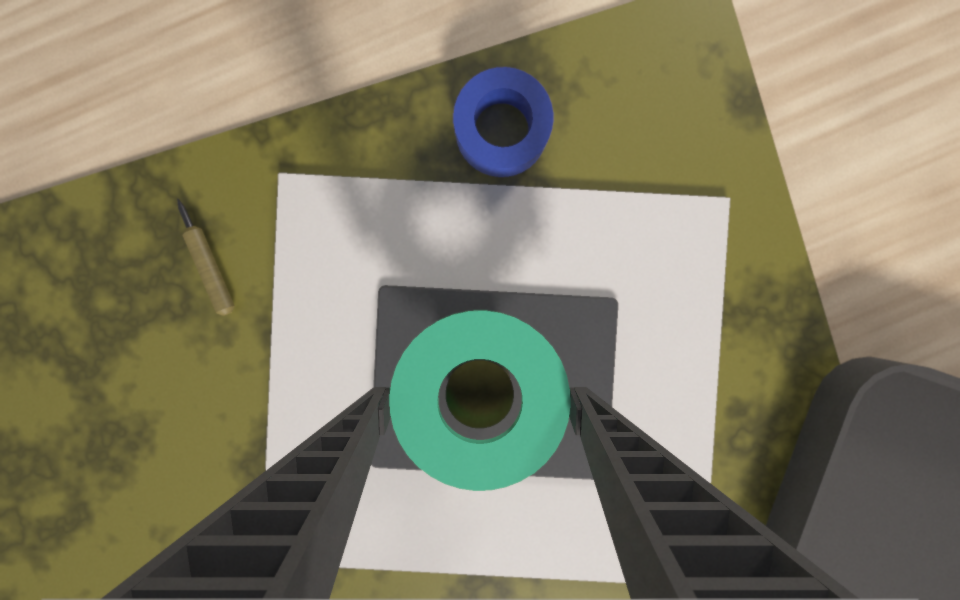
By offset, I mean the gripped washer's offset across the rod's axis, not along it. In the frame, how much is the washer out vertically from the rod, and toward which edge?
1.4 mm, toward the top edge
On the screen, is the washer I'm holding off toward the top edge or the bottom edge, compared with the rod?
top
